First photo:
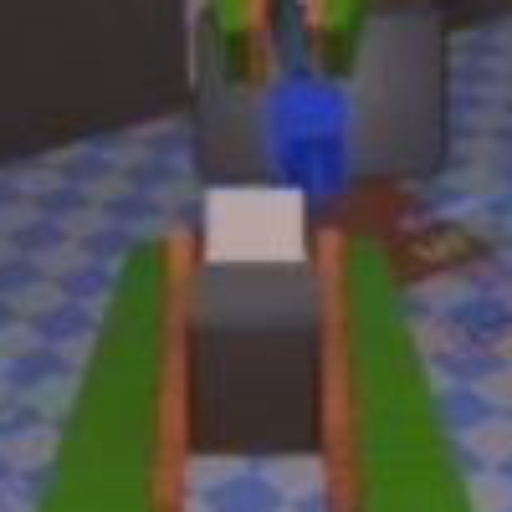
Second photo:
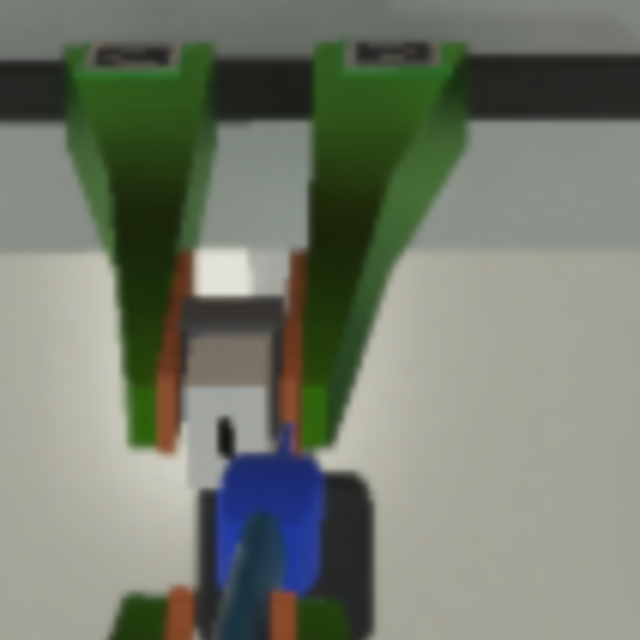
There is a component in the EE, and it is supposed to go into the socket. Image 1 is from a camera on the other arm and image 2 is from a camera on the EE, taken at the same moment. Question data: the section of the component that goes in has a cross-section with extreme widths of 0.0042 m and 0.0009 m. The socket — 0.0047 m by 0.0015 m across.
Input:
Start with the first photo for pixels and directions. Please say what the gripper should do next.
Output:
Tilt the component's back end 3.3° to the right and 6.1° toward the viewer, pivoting on its tip. Roll it 2.1° anticlockwise, as seen from its back end. Move the component 7.4 mm to the left and 9.6 mm toward the viewer. Then guide it straight in.
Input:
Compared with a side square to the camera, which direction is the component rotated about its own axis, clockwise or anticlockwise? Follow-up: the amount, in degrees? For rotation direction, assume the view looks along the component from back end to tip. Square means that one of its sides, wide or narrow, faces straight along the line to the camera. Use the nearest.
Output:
Hard to tell from this view: somewhere between 9.0° clockwise and 25.0° anticlockwise. A closer look or another angle would help.
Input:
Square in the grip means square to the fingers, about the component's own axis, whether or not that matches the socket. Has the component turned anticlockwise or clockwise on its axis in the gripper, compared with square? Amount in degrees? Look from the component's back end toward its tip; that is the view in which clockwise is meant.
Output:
Hard to tell from this view: probably between 25.0° clockwise and 9.0° anticlockwise. A closer look or another angle would help.
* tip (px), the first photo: [324, 214]
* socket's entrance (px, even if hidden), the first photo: [254, 242]
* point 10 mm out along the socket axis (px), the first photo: [254, 189]
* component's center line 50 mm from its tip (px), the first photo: [291, 49]
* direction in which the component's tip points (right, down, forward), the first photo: [0.08, 0.27, -0.96]
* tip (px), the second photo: [289, 440]
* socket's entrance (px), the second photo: [226, 437]
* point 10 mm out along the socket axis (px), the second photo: [221, 478]
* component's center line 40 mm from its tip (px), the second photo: [251, 600]
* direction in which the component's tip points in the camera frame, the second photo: [0.10, -0.22, 0.97]
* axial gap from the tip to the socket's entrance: 19.9 mm
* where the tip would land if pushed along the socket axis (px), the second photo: [294, 361]
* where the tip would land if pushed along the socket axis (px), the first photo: [330, 319]
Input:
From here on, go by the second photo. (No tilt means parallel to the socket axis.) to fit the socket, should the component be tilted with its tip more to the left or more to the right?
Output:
left
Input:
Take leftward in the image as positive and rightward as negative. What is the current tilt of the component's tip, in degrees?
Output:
-3.7°
